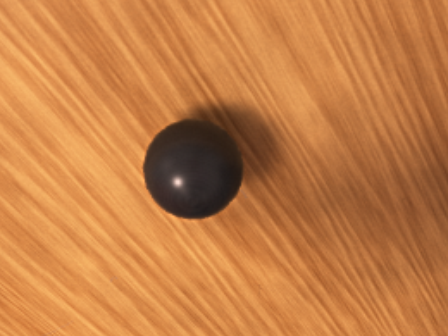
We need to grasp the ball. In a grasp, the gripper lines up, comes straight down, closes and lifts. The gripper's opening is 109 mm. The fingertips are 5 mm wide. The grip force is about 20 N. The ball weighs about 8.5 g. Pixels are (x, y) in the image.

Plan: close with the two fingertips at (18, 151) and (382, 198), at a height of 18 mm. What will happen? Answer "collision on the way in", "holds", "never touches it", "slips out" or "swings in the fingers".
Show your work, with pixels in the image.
Way in: clear.
The fingers overlap it by 12 mm from their tips.
Width at the pads: 29 mm
Once gripped, the pads press on it about 10° from head-on.
Weight: about 8.5 g
Center of mass: (193, 169), 1 mm horizontally from the middle of where it's gripped
The pads can hold that.
Answer: holds
